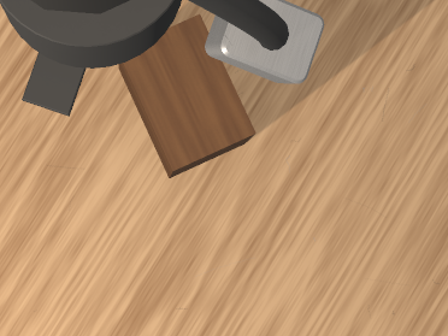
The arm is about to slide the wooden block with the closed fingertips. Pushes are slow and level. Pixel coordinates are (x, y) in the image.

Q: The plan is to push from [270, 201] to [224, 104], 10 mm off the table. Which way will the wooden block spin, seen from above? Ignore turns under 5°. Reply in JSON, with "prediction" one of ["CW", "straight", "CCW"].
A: {"prediction": "CCW"}
